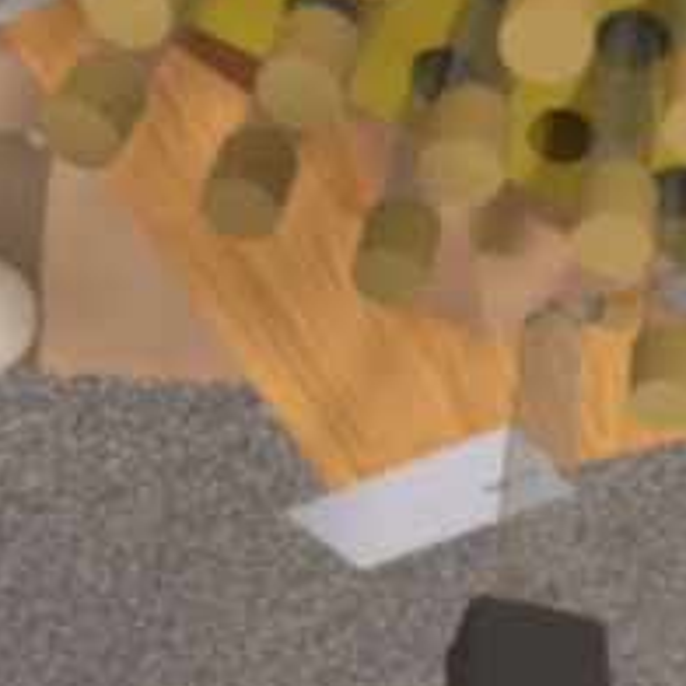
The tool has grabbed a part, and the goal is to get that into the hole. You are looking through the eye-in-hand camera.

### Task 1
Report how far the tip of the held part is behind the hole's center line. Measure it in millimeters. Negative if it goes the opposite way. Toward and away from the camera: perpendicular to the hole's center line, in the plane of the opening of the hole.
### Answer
1.0

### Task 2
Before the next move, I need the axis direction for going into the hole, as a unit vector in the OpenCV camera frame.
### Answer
[0.13, -0.68, 0.72]

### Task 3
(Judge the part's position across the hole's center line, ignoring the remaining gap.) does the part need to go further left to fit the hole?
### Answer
yes

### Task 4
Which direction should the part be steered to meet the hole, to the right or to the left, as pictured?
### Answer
It should be steered to the left.

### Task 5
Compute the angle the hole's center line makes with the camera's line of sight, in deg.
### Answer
37°

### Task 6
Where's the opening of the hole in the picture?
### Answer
(561, 136)

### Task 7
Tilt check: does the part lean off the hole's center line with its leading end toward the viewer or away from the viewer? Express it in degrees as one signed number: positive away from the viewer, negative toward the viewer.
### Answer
11

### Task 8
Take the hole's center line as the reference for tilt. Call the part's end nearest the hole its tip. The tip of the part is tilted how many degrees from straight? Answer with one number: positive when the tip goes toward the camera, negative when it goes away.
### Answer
-11°

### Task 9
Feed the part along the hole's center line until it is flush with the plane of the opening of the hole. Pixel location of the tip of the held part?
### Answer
(576, 143)

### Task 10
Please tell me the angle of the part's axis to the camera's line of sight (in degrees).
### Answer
34°

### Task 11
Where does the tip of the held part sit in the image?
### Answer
(554, 304)

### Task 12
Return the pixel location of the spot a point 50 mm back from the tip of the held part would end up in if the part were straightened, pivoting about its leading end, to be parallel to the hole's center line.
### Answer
(511, 622)
